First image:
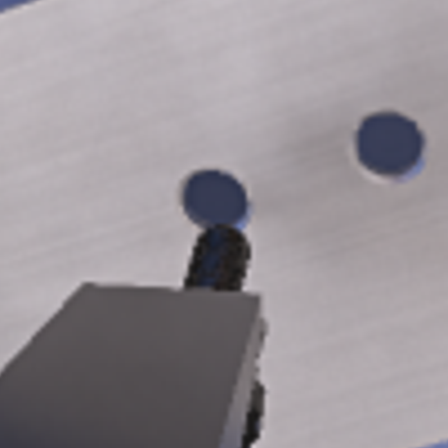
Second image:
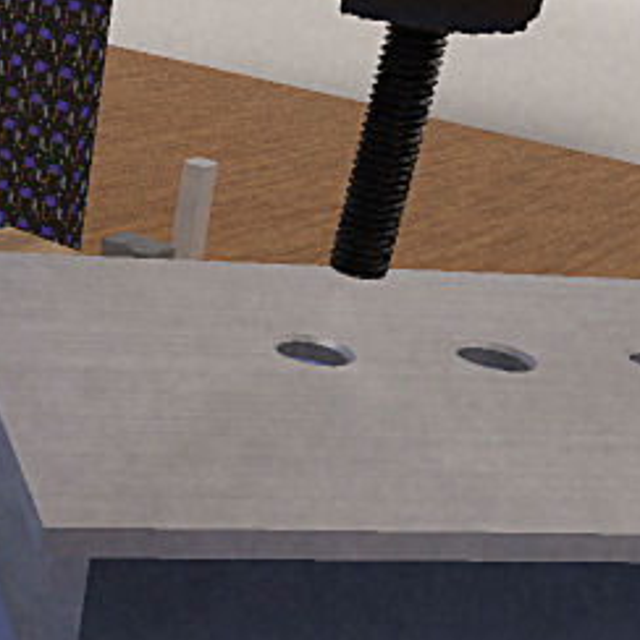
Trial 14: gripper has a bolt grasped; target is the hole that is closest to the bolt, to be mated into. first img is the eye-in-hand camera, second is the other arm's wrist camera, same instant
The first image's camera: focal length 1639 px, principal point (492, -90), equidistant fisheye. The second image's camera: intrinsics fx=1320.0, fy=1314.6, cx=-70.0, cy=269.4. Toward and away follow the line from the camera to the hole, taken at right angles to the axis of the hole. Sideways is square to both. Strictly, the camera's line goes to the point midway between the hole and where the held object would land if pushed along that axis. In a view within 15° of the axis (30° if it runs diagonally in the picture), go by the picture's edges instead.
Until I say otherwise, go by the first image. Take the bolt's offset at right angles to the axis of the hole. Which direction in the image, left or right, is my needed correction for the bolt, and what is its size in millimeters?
Left, 3 mm
